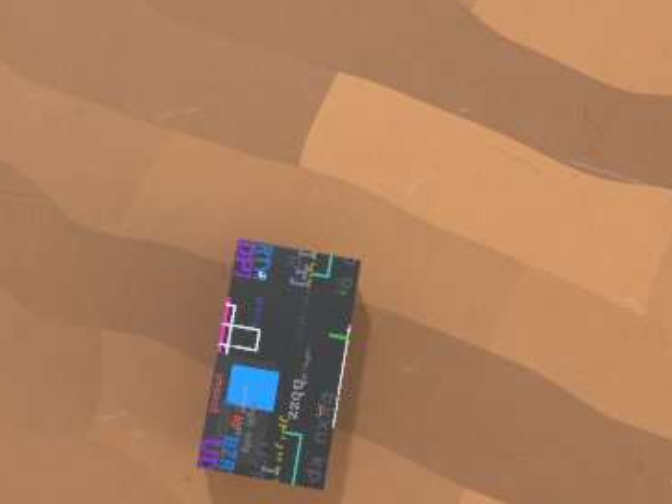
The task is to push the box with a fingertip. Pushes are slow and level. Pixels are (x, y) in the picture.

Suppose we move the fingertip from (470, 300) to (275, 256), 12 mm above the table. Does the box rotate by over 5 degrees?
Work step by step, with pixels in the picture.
In the picture, it goes mostly left.
The center of mass is at (278, 361).
The push's line passes above the center of mass.
Pushing left, above the center of mass, turns it counterclockwise.
Answer: Yes
